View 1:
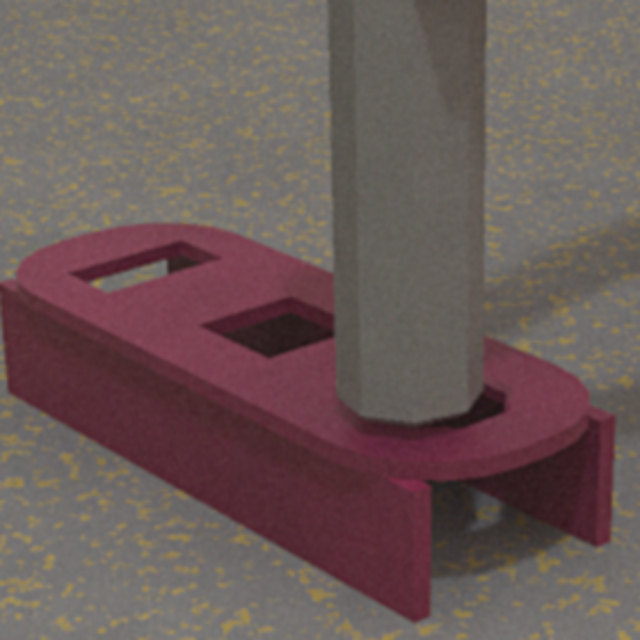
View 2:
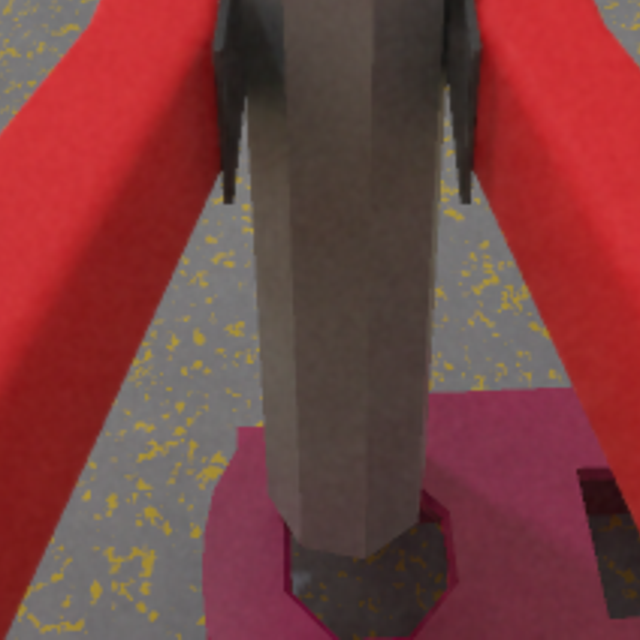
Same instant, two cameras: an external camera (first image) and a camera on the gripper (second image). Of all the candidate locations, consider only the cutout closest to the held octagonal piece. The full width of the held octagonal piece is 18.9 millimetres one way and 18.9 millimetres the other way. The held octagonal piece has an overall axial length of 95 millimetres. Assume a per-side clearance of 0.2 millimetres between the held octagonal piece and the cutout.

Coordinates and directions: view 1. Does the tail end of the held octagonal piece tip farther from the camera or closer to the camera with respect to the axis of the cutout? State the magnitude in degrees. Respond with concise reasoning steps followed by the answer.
If it were straight, the held octagonal piece would be seen about 66° from end-on
It's seen about 66° from end-on
Its tail end leans 66 - 66 = 0°
Answer: 0°
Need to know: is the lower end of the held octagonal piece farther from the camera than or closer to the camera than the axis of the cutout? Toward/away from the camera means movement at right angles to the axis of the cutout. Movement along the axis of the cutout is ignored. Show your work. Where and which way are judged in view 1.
View 1: tip at [409, 400], cutout at [437, 397]
View 2: tip at [347, 483], cutout at [369, 550]
Let g be the gap along the axis, d the offset away from view 1's camera, and s the offset to the right in view 1
s ≈ -3.9 mm
In view 1 it looks -0.4 mm out along the axis: 0.92 g + 0.4 d = -0.4
In view 2 it looks -2.9 mm across the axis (right is positive): 0.81 d - 0.59 s = -2.9
Solving: g = 2.4 mm, d = -6.4 mm
Answer: closer
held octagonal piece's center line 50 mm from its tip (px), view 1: [407, 47]
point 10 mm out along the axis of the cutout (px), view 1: [437, 332]
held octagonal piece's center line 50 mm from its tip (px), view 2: [347, 207]
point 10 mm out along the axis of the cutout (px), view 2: [370, 503]
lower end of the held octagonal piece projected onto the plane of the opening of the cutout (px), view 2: [347, 494]
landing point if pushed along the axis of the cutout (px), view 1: [410, 415]
